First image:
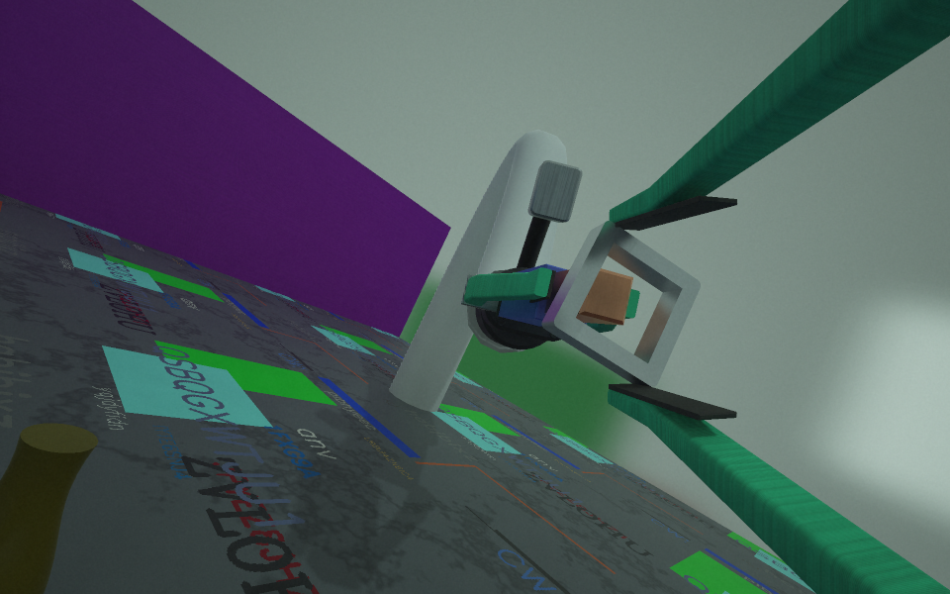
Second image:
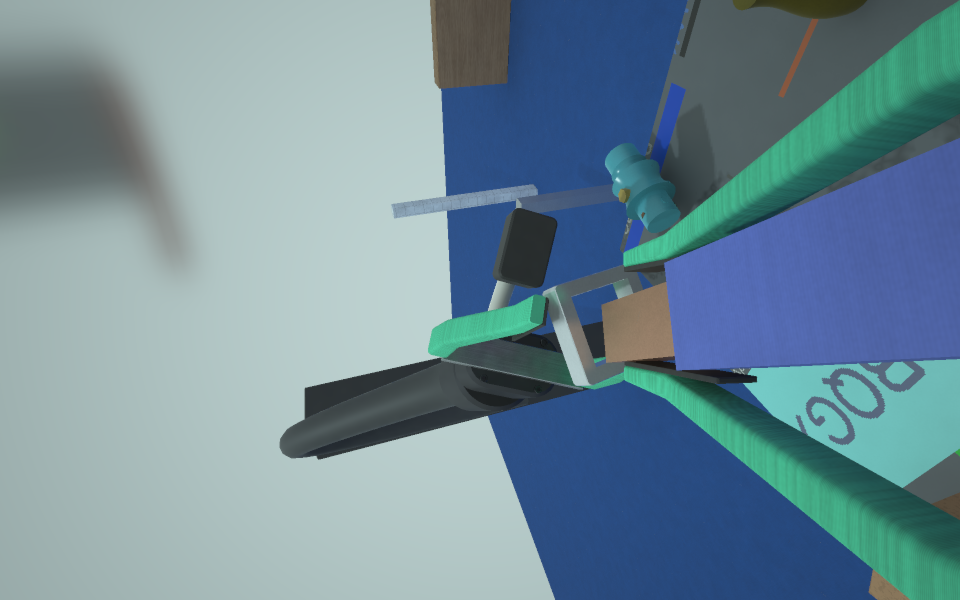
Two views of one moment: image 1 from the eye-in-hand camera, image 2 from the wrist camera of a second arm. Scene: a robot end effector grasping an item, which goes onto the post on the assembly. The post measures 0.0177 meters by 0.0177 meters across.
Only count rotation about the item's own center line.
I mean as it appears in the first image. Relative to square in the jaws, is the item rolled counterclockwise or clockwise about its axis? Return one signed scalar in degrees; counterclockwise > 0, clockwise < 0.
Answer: -30.7

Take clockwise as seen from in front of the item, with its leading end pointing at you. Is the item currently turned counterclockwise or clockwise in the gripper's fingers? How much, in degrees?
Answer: Counterclockwise, 30.7 degrees

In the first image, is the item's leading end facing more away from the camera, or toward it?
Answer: Away
